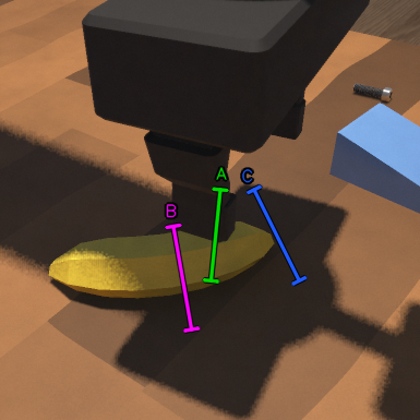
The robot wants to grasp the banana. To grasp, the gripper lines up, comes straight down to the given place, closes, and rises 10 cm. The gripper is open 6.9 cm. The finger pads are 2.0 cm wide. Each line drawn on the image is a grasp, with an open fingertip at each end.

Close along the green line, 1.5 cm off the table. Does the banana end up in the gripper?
No
